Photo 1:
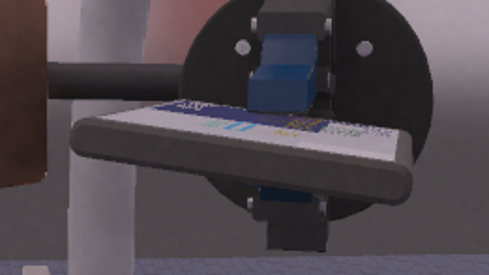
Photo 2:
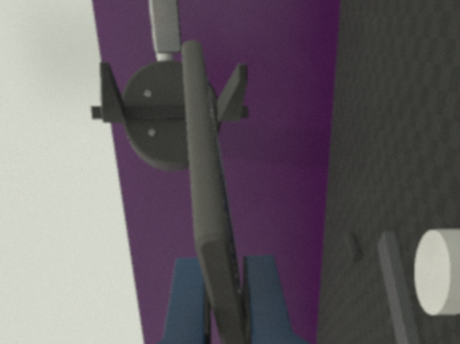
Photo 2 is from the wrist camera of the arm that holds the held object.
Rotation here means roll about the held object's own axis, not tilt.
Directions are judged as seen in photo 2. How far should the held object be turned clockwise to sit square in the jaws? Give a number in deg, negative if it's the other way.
7
